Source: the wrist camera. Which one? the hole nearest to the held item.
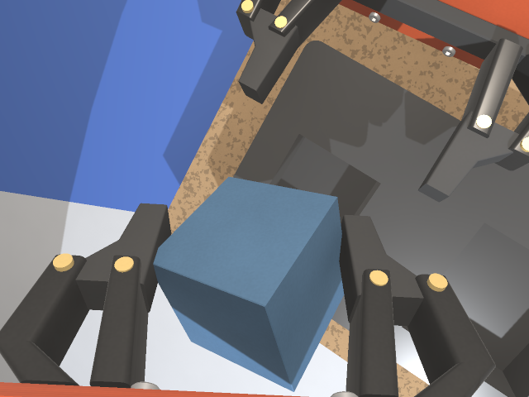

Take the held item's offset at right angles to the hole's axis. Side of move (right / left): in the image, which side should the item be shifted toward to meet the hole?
Right

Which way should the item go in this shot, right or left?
It should go right.

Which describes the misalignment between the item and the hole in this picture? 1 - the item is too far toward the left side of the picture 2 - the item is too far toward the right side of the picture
1

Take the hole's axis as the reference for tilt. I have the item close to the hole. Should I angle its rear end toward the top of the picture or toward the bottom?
Top

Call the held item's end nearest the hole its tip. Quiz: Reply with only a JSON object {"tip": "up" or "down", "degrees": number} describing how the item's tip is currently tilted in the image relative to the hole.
{"tip": "up", "degrees": 29}

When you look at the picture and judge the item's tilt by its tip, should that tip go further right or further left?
The tip should go further left.

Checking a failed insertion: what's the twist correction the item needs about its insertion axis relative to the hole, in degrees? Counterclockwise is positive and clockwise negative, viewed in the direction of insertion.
-30°

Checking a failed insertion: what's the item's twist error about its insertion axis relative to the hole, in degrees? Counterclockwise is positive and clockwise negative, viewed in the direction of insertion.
30°

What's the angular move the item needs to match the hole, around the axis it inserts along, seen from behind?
30 degrees clockwise

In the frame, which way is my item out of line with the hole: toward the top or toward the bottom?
bottom
